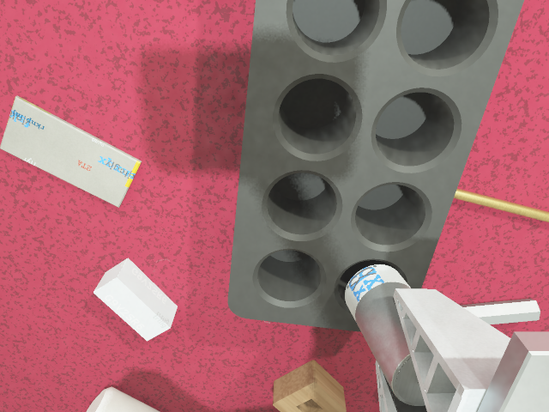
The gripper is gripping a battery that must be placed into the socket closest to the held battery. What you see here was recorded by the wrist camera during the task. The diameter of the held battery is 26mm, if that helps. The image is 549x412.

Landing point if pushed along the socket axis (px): [372, 284]
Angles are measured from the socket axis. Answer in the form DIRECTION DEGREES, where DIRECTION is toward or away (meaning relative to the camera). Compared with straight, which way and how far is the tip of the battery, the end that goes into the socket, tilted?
away 2
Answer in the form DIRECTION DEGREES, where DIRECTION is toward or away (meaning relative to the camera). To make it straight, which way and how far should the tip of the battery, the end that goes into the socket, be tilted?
toward 2
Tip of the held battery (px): [373, 290]
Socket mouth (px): [370, 289]
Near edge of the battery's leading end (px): [367, 266]
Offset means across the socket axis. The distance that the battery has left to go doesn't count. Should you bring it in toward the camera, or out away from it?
Out away from it
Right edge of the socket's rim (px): [402, 282]
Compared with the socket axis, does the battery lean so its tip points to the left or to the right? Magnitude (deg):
Left, 12°
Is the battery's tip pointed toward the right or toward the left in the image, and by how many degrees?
Toward the left, 12°
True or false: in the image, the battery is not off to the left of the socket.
True
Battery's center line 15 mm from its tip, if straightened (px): [380, 314]
